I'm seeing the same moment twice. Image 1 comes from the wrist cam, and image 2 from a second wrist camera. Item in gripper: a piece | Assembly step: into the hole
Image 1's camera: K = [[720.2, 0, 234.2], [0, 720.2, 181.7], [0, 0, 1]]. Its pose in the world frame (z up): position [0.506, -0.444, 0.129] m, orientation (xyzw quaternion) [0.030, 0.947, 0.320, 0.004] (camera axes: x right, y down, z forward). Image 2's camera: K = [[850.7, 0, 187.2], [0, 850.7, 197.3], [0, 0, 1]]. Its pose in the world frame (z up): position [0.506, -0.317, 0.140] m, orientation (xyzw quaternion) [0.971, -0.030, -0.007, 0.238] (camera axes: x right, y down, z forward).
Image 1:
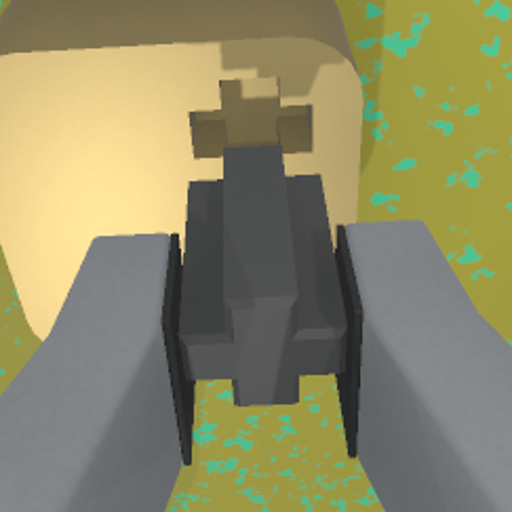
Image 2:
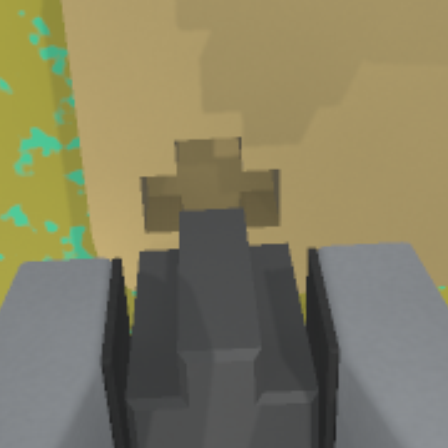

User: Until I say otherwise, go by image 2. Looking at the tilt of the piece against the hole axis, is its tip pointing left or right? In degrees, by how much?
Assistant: 0.0°

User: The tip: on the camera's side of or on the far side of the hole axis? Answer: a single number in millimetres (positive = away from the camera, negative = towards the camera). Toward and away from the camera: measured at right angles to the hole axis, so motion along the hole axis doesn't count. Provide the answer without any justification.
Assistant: 1
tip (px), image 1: (255, 195)
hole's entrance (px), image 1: (252, 132)
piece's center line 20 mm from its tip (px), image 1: (260, 295)
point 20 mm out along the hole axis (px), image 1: (256, 207)
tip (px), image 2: (214, 270)
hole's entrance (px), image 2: (211, 202)
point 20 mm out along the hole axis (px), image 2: (215, 274)
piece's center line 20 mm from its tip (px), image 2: (220, 367)
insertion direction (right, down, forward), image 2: [0.00, -0.46, 0.89]
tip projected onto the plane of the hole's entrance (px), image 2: (211, 205)
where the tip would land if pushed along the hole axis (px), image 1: (251, 129)
